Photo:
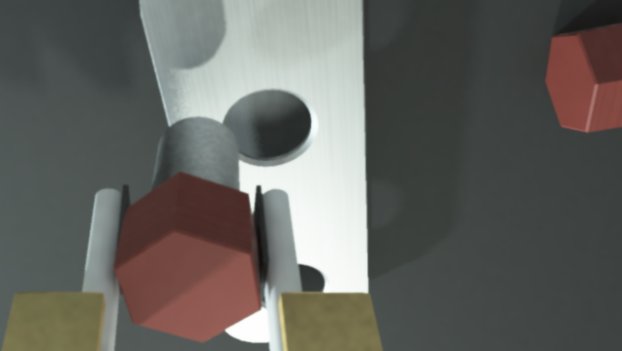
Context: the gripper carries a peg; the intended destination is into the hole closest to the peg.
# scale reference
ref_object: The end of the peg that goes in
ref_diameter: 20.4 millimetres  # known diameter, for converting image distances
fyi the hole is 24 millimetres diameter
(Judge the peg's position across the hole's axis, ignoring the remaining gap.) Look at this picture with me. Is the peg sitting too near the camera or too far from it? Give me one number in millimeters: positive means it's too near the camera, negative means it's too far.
+6.5 mm

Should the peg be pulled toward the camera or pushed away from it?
pushed

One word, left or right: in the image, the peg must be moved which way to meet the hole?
right

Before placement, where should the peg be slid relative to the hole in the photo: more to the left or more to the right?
It should be slid more to the right.

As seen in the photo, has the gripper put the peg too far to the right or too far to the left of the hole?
It has put it too far to the left.

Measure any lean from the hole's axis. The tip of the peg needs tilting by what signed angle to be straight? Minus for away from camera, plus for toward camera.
+6°

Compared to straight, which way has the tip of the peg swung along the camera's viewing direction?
Away from the camera

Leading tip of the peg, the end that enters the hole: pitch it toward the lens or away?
Toward the lens

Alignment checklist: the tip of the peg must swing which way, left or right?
left
